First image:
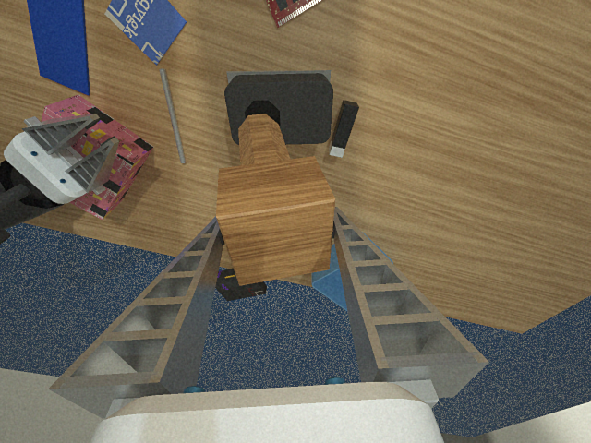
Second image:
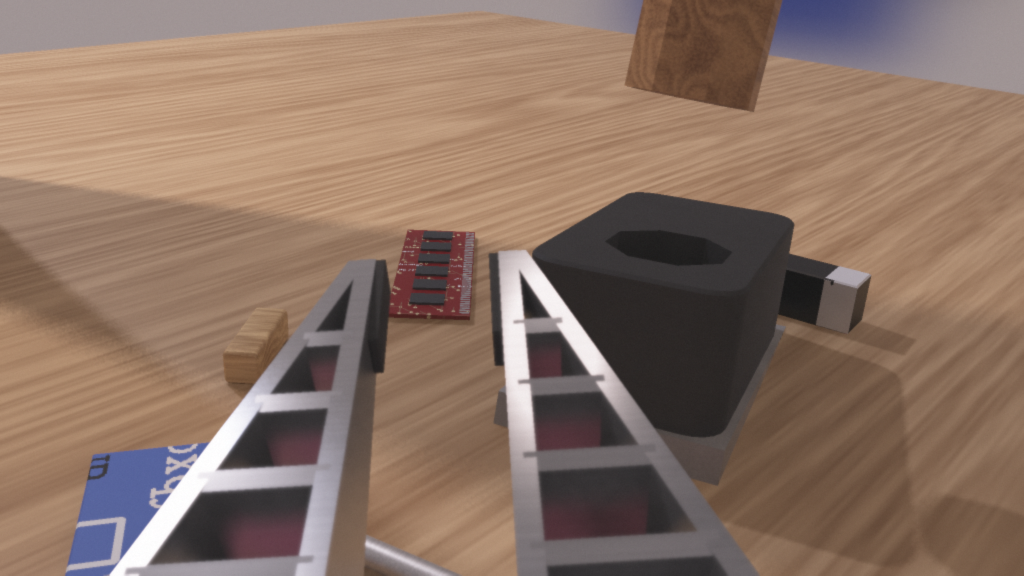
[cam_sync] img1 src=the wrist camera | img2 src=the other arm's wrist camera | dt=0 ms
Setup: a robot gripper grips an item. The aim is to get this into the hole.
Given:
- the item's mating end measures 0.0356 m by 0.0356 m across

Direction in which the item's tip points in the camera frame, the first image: [-0.18, -0.67, 0.72]
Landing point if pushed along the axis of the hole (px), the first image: (262, 118)
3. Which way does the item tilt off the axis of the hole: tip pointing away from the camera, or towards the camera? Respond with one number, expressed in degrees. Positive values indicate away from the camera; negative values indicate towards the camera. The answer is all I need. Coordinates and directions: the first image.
-1.4
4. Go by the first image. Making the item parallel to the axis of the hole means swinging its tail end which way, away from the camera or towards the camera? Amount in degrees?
1.4° towards
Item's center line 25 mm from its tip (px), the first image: (262, 147)
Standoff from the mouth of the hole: 44.4 mm
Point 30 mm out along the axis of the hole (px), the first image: (260, 128)
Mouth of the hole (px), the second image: (668, 246)
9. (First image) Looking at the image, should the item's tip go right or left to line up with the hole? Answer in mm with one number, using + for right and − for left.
0.0
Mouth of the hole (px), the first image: (262, 118)
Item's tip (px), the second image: (689, 98)
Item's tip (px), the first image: (259, 134)
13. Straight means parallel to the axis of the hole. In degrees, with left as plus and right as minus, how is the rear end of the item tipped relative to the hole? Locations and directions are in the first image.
-9.0°
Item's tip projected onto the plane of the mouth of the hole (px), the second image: (668, 246)
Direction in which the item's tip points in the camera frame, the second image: [-0.19, 0.96, 0.22]
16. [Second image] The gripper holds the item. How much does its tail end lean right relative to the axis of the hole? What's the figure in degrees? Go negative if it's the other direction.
+5.5
